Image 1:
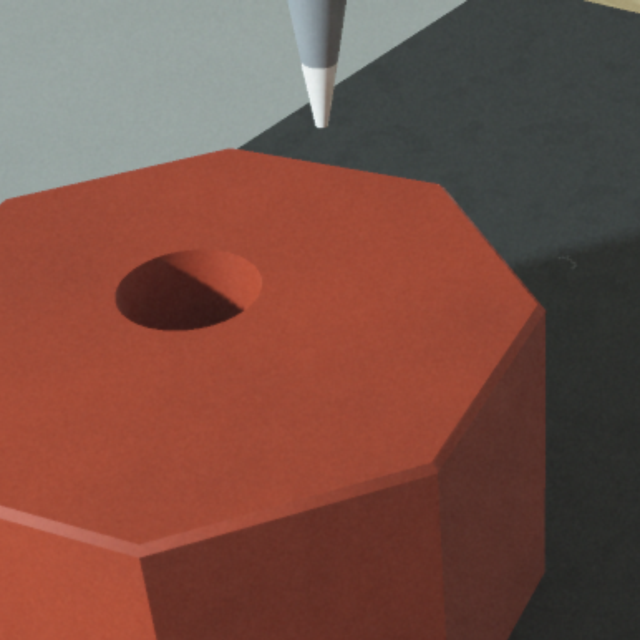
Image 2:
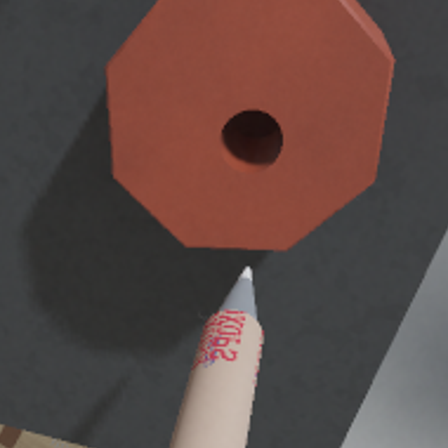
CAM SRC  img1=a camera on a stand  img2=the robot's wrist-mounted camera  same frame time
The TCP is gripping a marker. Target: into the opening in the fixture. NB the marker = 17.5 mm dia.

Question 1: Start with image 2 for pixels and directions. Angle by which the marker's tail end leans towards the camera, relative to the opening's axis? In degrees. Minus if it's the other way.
-2
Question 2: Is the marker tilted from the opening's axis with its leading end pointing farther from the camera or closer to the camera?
closer
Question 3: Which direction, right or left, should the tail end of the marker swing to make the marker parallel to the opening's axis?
right
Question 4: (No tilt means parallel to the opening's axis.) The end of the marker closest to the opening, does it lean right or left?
It leans right.
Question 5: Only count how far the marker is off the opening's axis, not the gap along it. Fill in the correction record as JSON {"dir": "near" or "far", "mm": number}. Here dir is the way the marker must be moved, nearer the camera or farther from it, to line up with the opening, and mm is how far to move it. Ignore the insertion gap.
{"dir": "near", "mm": 41}
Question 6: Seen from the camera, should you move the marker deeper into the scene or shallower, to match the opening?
Shallower
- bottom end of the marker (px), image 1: [322, 125]
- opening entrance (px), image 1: [188, 288]
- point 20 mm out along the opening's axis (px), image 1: [165, 149]
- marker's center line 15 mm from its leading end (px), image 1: [318, 26]
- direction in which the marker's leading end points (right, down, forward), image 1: [0.02, 0.78, 0.63]
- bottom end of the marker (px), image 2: [247, 269]
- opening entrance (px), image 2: [250, 142]
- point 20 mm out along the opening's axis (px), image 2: [246, 164]
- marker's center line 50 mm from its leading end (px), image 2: [228, 355]
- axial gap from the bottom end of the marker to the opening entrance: 2 mm
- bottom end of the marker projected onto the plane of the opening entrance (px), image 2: [248, 266]
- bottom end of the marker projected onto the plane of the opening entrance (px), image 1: [323, 139]
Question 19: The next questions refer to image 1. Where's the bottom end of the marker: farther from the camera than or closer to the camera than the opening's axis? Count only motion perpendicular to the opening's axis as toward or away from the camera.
farther
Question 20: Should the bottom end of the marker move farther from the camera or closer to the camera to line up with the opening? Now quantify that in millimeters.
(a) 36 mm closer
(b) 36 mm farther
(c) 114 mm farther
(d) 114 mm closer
a
